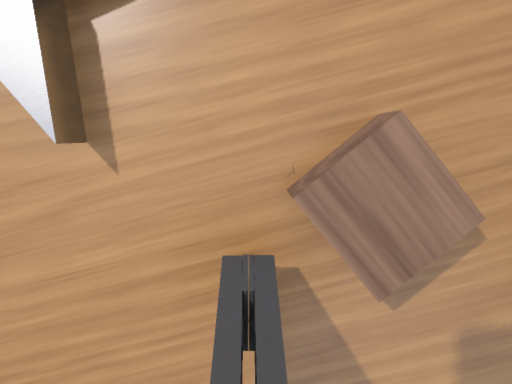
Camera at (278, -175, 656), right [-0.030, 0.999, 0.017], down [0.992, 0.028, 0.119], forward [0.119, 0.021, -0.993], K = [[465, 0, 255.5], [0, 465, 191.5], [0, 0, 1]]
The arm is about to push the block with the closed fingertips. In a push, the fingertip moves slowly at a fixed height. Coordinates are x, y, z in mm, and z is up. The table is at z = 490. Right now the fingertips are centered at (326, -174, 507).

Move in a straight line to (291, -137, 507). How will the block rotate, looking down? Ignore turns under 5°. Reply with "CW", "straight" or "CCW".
CW
